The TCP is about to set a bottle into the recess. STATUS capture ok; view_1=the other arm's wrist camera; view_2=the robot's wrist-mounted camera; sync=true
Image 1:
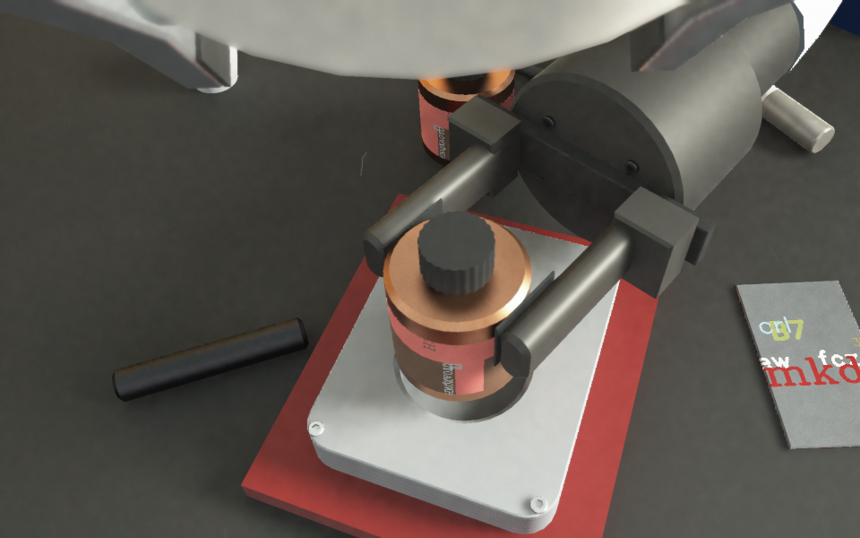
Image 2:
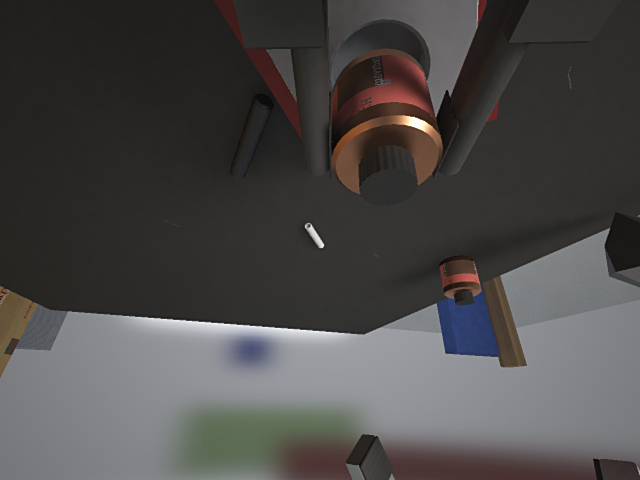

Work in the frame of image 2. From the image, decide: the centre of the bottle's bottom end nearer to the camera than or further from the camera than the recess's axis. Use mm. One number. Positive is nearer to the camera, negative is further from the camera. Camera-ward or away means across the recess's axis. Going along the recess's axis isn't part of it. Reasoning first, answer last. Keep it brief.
Image 2: leading end at (377, 95), recess at (377, 78)
Image 1: leading end at (459, 346), recess at (463, 359)
Let g be the gap along the axis, d the offset away from image 2's camera, and s the offset to the right in image 2
s ≈ -0.7 mm
In image 2 it looks 7.4 mm out along the axis: 0.53 g + 0.85 d = 7.4
In image 1 it looks 4.5 mm out along the axis: 0.51 g - 0.76 d - 0.41 s = 4.5
Solving: g = 11.0 mm, d = 1.8 mm
Final answer: -1.8
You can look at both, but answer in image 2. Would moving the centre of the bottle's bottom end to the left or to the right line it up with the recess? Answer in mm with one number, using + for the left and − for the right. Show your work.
Leading end at (377, 95), recess at (377, 78)
Gap along the axis ≈ 10.9 mm
Pushed straight in, it lands at (376, 82)
Its miss has a component of 1.5 px to the left
Scale that way ≈ 2.05 px/mm
Offset = 1.5 / 2.05 = 0.7 mm
Final answer: -0.7
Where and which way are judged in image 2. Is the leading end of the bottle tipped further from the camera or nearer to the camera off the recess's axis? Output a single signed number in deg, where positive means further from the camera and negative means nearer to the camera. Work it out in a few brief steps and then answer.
Leading end at (377, 95)
50 mm back along its center line: (386, 173)
If it were straight, that would be at (386, 173)
The difference has a component of 0.0 px further from the camera
At about 1.66 px/mm, that's 0.0 / 1.66 = 0.0 mm
Its rear end leans asin(0.0 / 50) = 0° that way
Final answer: 0
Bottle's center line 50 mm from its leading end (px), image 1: (456, 257)
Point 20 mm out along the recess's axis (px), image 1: (463, 328)
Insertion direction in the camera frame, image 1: [0.04, 0.61, 0.79]
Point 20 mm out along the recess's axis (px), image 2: (380, 104)
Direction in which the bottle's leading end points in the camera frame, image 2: [0.02, -0.88, 0.48]
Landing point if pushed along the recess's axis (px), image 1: (459, 362)
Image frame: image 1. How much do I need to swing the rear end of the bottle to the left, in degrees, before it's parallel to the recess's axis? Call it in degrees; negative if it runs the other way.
0
